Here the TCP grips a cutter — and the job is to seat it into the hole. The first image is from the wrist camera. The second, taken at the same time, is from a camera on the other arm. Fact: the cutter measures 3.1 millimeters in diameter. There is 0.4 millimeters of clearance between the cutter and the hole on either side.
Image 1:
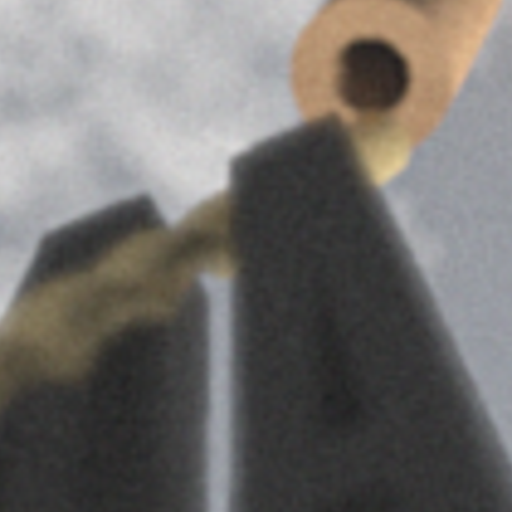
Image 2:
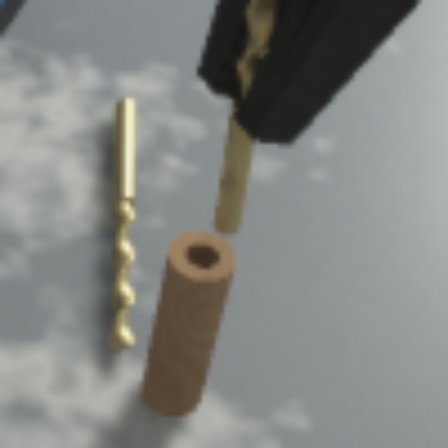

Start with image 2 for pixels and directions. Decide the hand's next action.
Swing the cutter's rear end 2.6° to the right and 8.1° further from the camera, pivoting on its leading end. Move the cutter 2.0 mm to the left and 1.5 mm nearer to the camera. Then slide it straight in.

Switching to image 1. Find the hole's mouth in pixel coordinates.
(370, 76)

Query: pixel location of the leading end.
(379, 143)

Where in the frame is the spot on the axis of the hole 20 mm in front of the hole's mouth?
(294, 184)

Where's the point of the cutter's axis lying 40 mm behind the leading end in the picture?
(15, 362)

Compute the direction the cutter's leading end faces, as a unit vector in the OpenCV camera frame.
[0.34, 0.02, 0.94]

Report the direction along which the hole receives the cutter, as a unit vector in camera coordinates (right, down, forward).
[0.22, -0.06, 0.97]

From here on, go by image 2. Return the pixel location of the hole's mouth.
(202, 255)

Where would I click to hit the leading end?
(226, 226)

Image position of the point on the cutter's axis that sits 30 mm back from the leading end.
(255, 49)

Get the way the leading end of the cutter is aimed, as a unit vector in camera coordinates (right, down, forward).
[-0.01, 0.46, 0.89]

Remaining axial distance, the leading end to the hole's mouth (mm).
4.1 mm

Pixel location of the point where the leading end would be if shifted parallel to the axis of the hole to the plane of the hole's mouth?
(220, 250)

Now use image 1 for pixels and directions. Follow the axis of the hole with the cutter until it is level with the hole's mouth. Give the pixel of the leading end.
(391, 123)

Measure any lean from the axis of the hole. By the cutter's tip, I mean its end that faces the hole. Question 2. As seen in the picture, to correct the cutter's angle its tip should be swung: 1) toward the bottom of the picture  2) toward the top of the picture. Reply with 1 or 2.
2

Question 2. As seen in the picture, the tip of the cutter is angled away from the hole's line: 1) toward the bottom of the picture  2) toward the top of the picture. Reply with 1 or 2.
1
